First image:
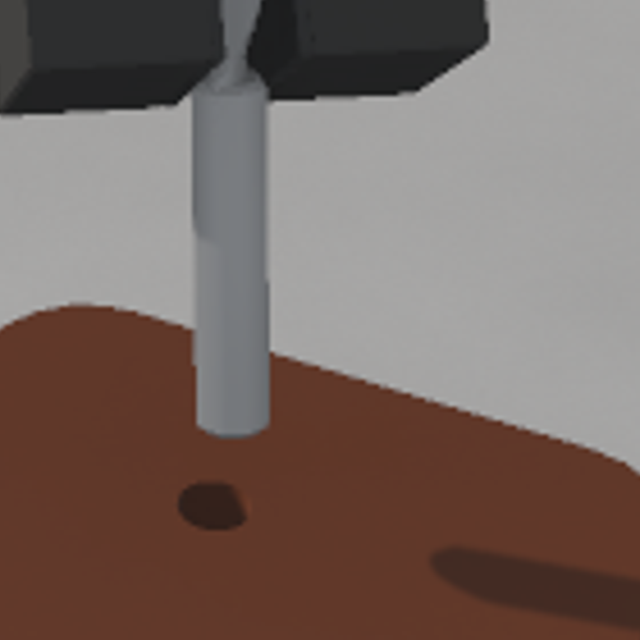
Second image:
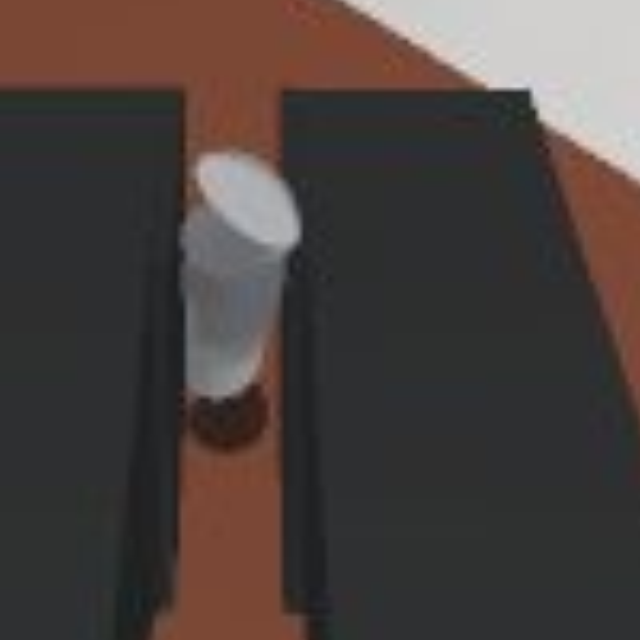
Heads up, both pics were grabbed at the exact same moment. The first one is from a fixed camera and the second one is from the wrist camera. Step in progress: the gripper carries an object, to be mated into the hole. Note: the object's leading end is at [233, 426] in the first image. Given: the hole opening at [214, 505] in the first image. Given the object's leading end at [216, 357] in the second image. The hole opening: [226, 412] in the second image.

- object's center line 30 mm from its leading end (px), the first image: [228, 24]
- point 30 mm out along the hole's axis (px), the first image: [241, 168]
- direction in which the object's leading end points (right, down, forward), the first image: [0.04, 0.94, 0.33]
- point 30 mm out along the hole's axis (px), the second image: [232, 219]
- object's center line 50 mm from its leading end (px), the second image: [241, 232]
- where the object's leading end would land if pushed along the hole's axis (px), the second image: [215, 402]
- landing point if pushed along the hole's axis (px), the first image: [226, 510]

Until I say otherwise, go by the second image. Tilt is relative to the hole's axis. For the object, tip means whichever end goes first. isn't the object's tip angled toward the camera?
no

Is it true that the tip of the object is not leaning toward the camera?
Yes
